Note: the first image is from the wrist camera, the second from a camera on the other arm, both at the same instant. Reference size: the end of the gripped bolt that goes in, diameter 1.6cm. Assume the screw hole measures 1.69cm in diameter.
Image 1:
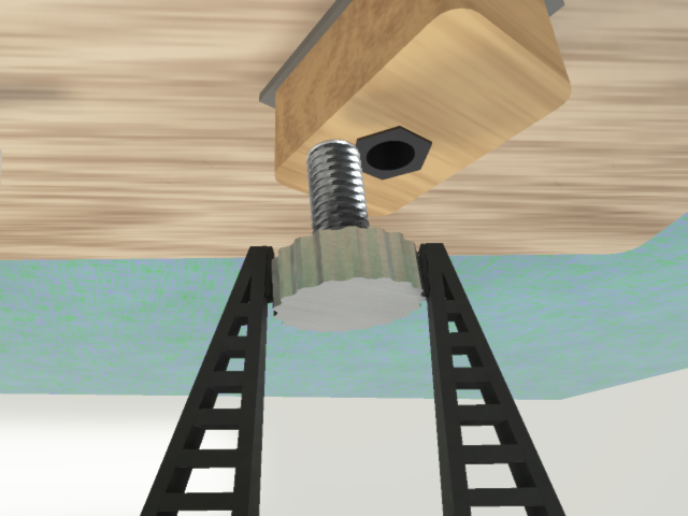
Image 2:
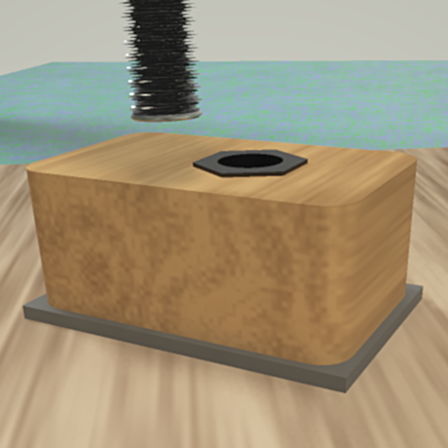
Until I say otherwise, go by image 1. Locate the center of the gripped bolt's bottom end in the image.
(332, 155)
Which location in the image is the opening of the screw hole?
(390, 156)
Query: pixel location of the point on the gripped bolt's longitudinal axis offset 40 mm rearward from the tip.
(346, 280)
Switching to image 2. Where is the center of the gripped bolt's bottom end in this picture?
(166, 117)
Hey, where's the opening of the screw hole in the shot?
(250, 160)
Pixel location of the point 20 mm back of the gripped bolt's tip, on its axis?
(158, 15)
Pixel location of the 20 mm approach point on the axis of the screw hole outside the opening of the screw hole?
(248, 76)
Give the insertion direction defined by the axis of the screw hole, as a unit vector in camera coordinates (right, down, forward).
[0.02, 0.88, 0.48]
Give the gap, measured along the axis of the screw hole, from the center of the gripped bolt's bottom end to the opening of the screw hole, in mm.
14.6 mm
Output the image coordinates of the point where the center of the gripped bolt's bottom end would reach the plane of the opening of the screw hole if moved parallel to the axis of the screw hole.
(171, 185)
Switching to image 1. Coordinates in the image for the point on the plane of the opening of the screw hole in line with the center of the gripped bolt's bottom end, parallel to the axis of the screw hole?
(330, 115)
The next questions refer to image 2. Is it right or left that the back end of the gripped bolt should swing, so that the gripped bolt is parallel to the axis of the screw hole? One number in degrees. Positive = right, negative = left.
1
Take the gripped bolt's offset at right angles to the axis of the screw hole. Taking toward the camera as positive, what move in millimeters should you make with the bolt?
-22.3 mm
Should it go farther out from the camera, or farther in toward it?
Farther out from the camera, 22.3 mm.
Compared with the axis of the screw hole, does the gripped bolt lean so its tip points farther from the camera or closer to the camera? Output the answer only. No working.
closer
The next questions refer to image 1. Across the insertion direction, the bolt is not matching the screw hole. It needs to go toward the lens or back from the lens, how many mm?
Back from the lens, 23.1 mm.
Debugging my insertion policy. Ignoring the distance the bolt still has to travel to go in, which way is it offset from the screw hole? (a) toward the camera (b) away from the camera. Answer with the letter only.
a
